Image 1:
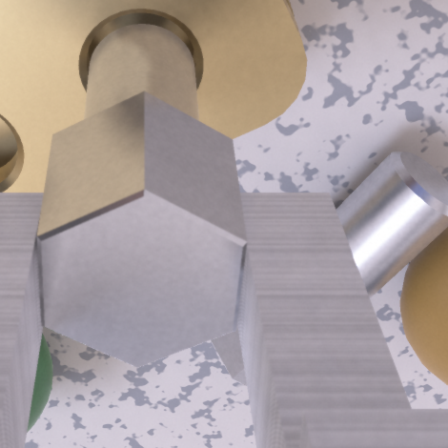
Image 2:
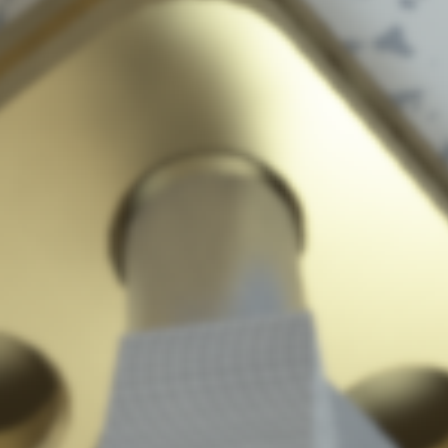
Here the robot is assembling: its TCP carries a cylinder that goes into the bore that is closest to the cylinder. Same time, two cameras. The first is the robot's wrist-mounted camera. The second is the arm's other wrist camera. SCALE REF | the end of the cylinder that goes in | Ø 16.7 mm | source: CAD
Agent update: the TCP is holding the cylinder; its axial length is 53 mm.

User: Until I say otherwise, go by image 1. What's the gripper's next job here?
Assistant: It's lined up and straight, so slide it straight in.
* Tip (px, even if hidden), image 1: (141, 69)
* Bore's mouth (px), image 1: (141, 67)
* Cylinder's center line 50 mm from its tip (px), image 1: (140, 271)
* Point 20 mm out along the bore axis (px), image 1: (140, 133)
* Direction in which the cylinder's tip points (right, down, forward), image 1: [0.00, -0.60, 0.80]
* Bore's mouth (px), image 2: (208, 238)
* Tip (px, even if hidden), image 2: (210, 237)
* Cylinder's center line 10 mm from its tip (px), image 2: (216, 304)
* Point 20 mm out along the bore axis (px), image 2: (220, 380)
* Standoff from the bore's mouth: 0.0002 m
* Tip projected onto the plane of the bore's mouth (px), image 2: (210, 236)
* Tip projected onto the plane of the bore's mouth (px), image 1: (141, 68)
